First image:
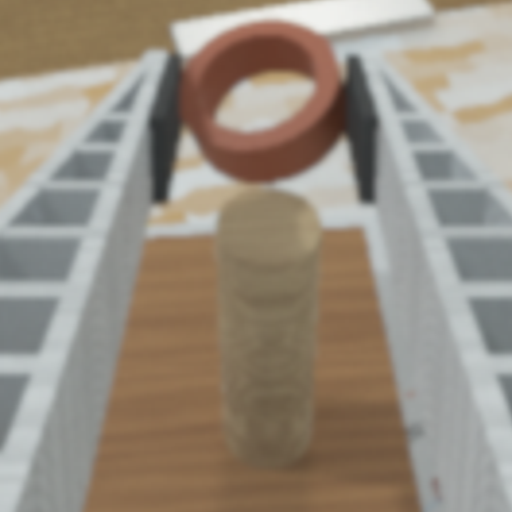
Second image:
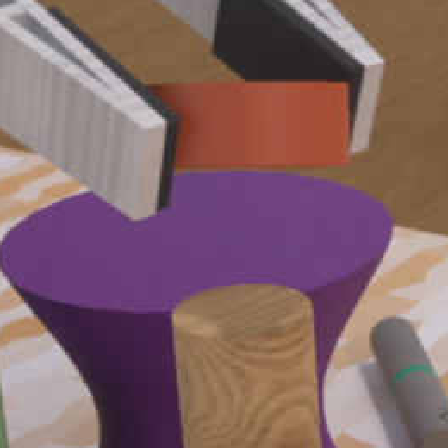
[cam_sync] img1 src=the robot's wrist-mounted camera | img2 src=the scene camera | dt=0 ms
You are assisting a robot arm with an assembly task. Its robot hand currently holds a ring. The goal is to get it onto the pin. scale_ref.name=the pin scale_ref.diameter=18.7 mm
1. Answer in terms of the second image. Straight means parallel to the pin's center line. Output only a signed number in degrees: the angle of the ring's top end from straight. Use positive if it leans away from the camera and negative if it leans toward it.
18

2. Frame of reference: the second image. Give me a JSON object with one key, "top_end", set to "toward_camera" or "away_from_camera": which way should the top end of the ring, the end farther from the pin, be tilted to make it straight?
{"top_end": "toward_camera"}

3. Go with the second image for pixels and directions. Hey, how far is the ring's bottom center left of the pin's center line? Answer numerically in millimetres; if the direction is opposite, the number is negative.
-2.0

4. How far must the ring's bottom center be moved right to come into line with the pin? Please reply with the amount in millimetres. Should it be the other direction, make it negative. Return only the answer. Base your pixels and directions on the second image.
-2.0

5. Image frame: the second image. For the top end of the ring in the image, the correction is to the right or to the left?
left

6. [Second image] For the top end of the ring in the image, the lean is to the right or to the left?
right

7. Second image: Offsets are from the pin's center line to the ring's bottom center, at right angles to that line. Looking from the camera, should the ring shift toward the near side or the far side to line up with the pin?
Far side

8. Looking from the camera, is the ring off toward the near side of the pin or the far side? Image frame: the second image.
Near side
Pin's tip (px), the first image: [268, 224]
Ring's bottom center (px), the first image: [271, 118]
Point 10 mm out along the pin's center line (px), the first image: [268, 184]
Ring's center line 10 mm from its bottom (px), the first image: [257, 81]
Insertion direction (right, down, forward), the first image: [0.00, 0.80, 0.60]
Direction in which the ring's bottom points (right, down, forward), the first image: [0.22, 0.63, 0.75]
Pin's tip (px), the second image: [241, 310]
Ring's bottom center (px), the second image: [246, 167]
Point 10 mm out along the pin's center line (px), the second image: [236, 240]
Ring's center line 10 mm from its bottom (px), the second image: [244, 88]
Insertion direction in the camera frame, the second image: [0.05, 0.92, 0.40]
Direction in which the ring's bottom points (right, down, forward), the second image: [0.01, 1.00, 0.09]
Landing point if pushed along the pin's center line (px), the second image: [257, 319]
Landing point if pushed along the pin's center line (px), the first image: [270, 208]

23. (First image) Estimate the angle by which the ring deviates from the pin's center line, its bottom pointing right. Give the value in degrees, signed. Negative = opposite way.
13

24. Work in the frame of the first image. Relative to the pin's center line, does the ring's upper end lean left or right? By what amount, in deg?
Left, 13 degrees

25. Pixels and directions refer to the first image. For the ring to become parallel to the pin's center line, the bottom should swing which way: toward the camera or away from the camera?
Toward

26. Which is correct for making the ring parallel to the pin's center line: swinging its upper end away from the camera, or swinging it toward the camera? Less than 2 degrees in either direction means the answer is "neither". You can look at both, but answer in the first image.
Away
